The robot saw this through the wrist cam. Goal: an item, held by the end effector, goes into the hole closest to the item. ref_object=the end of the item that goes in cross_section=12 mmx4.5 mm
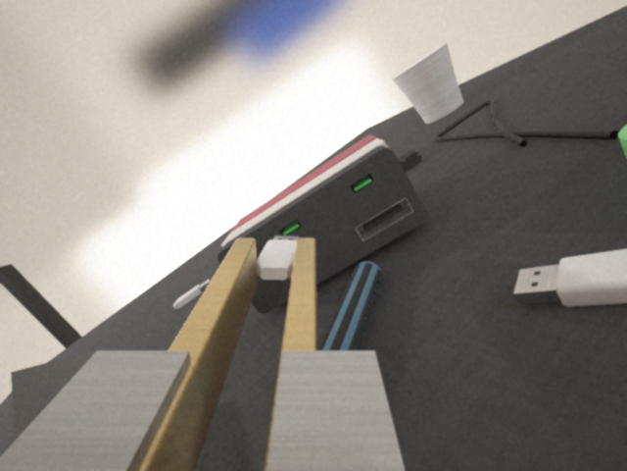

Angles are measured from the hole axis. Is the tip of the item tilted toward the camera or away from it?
away
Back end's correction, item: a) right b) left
a
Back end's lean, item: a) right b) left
b
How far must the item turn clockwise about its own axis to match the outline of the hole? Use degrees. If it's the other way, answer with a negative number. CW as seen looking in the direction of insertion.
-33
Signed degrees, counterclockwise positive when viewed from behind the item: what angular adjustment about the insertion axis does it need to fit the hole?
+33
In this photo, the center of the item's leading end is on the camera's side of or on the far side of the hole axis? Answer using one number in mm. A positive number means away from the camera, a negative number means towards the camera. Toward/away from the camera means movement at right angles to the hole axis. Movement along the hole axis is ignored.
0
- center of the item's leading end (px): (287, 240)
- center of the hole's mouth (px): (290, 228)
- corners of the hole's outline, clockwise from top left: (277, 231), (297, 218), (302, 226), (283, 238)
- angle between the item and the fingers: 4°
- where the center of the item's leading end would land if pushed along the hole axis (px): (290, 228)
